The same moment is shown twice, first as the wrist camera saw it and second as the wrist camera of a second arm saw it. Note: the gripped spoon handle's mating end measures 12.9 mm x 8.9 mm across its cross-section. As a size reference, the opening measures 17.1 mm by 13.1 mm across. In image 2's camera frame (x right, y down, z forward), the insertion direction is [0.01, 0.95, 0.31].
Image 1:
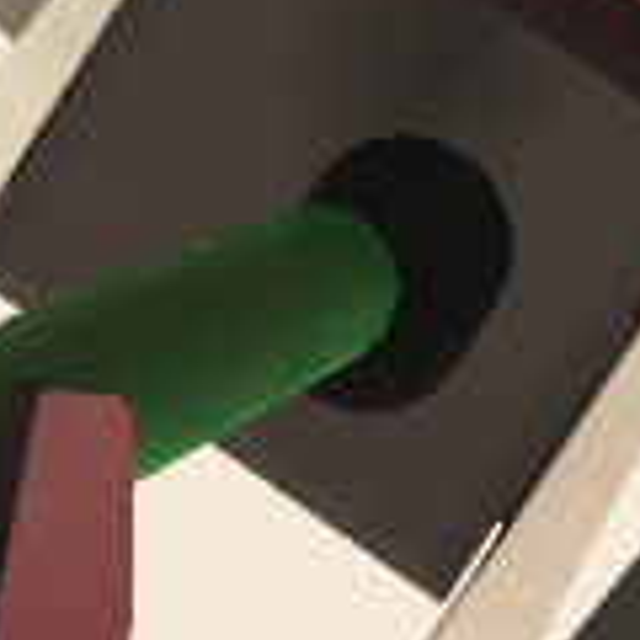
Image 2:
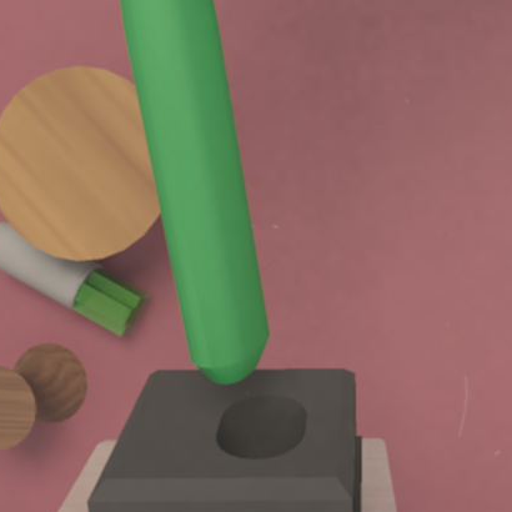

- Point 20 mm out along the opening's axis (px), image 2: (255, 303)
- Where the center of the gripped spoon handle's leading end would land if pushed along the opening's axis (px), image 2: (239, 431)

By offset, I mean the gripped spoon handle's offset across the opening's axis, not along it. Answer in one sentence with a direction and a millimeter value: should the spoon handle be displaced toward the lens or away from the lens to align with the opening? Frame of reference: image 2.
It should be displaced 1.2 mm away from the lens.

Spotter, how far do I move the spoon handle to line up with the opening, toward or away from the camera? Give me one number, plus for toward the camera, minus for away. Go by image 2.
-1.2 mm

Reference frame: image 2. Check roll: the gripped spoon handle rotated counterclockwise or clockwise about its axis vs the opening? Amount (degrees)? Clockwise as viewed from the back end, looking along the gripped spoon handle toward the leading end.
Clockwise, 29°

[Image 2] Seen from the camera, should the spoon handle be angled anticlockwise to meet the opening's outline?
Yes
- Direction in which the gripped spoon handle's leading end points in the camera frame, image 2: [0.11, 0.94, 0.32]
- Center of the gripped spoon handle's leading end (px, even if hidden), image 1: (303, 294)
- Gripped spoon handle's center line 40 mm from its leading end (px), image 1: (115, 381)
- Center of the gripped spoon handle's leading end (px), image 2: (235, 370)
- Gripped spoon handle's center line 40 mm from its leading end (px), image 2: (184, 96)
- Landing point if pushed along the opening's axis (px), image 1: (325, 267)
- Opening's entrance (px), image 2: (262, 425)

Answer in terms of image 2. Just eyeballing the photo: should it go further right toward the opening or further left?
It should go further right.
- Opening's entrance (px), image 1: (385, 273)
